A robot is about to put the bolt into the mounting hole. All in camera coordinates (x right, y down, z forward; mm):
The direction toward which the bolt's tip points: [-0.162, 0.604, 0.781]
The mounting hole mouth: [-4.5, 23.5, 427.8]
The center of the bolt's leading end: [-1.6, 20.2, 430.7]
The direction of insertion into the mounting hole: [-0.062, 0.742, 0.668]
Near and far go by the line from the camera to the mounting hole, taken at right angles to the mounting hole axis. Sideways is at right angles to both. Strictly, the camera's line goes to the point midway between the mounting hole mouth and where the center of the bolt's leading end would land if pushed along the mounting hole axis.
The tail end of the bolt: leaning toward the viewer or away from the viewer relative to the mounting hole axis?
toward

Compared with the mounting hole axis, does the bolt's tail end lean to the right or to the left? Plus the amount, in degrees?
right, 6°

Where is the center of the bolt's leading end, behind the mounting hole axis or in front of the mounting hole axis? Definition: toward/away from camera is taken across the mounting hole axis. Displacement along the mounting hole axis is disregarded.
behind
